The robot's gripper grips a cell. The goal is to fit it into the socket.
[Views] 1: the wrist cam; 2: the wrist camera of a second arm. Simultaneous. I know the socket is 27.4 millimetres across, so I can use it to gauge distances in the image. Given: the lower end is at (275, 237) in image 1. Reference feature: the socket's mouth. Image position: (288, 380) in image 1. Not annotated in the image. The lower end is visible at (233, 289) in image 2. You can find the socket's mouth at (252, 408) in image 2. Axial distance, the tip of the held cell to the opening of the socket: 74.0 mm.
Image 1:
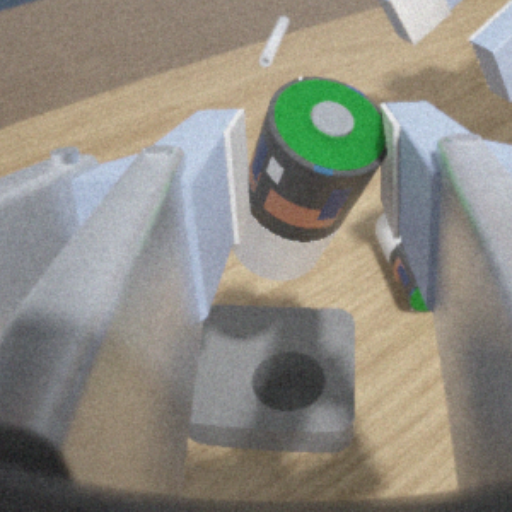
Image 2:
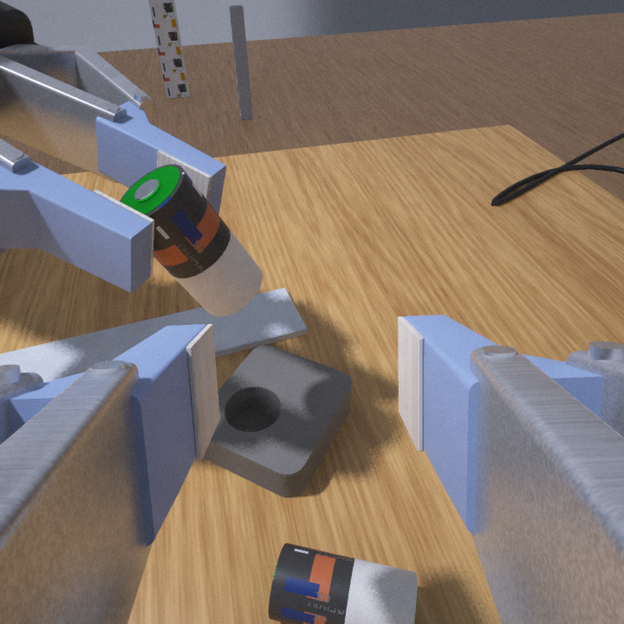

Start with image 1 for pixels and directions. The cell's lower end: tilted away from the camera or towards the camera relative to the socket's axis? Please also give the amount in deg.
21 deg away
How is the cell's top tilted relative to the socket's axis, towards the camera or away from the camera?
Towards
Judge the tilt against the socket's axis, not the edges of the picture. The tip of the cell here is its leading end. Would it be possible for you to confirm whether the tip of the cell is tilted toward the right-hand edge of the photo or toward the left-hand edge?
It is tilted toward the left-hand edge.
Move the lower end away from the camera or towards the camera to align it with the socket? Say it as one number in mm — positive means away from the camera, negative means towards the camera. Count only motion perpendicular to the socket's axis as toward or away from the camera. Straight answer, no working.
0
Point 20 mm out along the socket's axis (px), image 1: (284, 350)
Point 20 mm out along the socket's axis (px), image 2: (249, 380)
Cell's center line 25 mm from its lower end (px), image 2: (195, 245)
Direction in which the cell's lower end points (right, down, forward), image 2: [0.43, 0.57, 0.70]
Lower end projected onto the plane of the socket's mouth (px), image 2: (250, 411)
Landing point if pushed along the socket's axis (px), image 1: (293, 380)
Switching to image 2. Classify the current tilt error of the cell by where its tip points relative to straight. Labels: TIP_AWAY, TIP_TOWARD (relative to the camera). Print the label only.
TIP_AWAY
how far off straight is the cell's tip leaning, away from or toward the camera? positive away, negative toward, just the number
+5°
